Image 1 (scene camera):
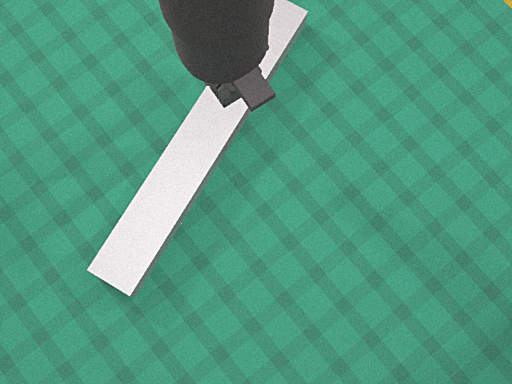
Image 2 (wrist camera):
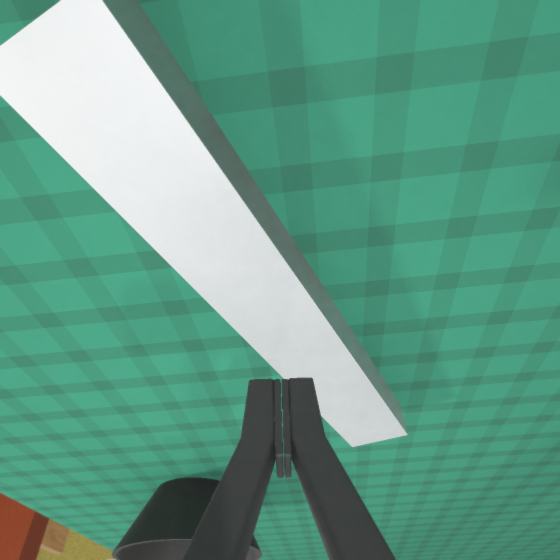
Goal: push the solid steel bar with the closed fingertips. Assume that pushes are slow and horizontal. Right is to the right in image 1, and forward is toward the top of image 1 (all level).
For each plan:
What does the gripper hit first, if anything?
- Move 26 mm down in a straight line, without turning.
Nothing
